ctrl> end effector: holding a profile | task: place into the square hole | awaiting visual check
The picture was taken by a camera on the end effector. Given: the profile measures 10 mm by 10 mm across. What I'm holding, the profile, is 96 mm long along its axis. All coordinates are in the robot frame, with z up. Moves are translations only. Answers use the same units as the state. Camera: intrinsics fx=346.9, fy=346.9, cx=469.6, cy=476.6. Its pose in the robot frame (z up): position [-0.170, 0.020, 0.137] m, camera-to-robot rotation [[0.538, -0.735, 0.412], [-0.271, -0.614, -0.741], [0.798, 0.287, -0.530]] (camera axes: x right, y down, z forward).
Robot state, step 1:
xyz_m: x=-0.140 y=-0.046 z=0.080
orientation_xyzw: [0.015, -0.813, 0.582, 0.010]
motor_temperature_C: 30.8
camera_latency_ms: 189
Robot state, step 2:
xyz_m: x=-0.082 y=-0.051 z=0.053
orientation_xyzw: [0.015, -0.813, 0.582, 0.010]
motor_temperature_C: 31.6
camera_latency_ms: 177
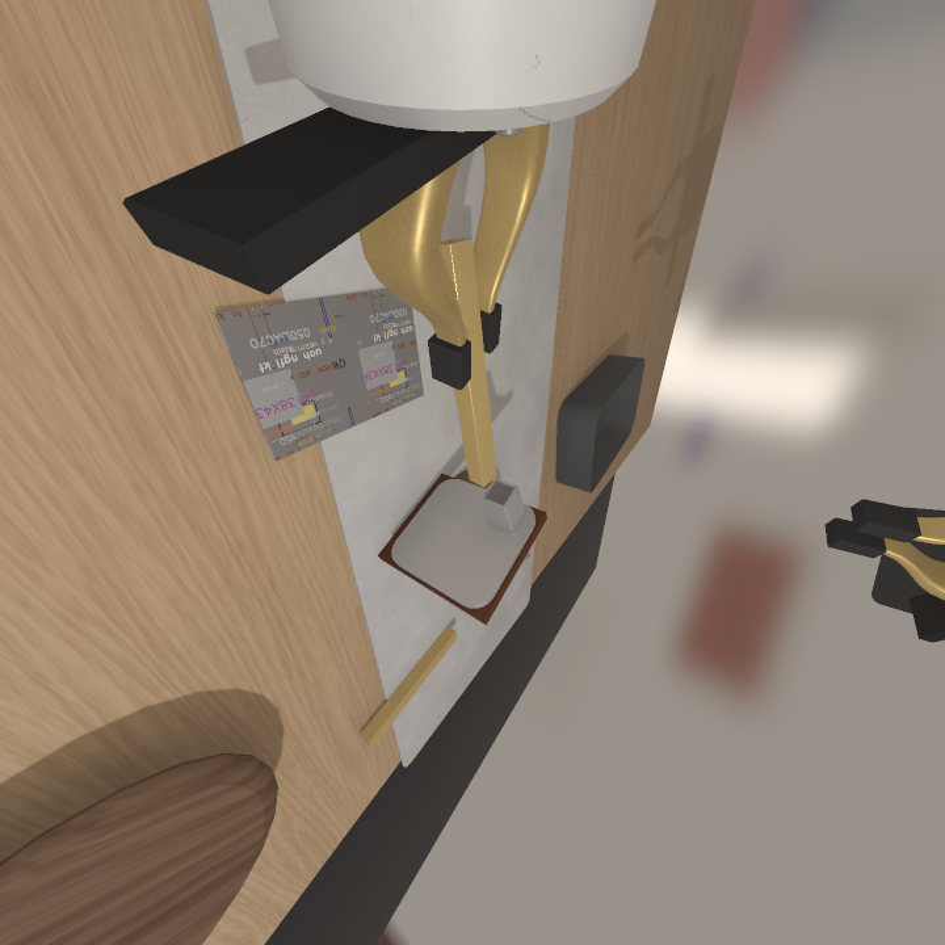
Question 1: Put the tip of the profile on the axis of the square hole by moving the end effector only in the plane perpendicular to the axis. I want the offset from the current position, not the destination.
x=0.000 y=0.000 z=0.007
